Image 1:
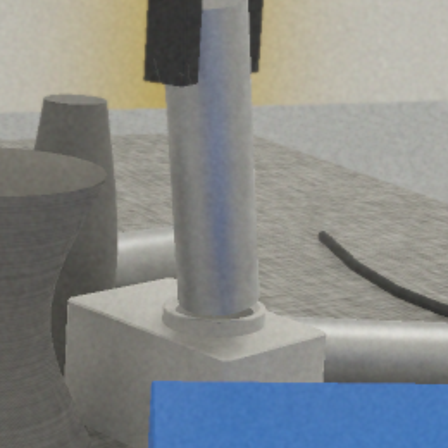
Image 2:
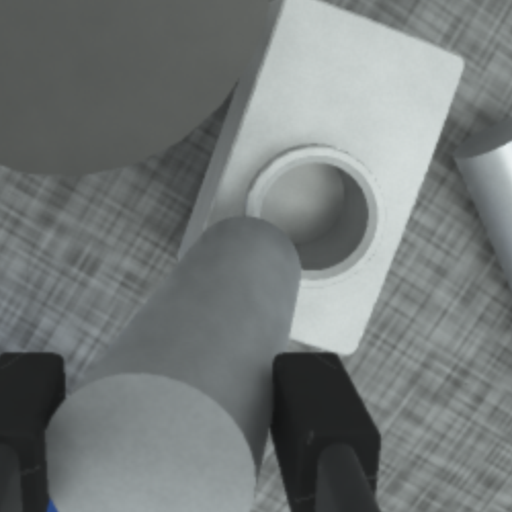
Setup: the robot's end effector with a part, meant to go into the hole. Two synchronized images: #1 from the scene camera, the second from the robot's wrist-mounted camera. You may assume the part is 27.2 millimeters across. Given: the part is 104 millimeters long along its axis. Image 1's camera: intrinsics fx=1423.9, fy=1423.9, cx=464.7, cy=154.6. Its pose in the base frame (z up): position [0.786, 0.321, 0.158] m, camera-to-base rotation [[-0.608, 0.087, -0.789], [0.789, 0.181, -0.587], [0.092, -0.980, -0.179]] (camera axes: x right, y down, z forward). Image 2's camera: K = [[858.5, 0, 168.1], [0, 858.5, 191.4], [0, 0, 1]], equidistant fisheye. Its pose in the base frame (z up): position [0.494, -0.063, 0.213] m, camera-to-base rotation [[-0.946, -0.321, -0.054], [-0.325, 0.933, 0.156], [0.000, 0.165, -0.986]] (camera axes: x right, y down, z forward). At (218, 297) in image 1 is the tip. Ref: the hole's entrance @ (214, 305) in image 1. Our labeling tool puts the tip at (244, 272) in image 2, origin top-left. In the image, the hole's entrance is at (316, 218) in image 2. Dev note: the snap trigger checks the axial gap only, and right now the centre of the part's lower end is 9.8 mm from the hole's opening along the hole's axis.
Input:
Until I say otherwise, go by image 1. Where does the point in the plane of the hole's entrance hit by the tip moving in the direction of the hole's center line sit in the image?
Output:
(217, 324)
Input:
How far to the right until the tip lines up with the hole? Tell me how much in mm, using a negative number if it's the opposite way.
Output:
-1.2
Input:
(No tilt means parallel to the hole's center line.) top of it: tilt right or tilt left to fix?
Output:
right
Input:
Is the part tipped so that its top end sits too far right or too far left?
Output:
left
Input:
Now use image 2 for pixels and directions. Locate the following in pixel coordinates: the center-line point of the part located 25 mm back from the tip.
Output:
(230, 301)
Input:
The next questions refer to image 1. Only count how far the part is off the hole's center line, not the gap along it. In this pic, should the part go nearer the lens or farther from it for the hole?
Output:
Farther
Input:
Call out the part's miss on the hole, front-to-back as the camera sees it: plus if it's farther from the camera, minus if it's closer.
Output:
-21.6 mm
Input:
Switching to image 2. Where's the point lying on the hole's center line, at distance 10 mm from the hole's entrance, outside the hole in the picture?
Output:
(323, 226)
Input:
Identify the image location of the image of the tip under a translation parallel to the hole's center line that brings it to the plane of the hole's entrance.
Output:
(240, 262)
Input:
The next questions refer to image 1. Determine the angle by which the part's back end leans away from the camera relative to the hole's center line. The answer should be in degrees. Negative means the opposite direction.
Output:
-10
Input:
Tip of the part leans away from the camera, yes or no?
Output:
Yes
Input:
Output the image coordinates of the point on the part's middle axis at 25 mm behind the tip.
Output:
(215, 229)
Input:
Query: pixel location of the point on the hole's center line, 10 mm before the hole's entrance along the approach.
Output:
(216, 278)
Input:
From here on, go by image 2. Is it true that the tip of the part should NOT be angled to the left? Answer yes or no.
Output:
no
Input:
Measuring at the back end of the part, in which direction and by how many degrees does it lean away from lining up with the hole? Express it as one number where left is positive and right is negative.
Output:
+11°
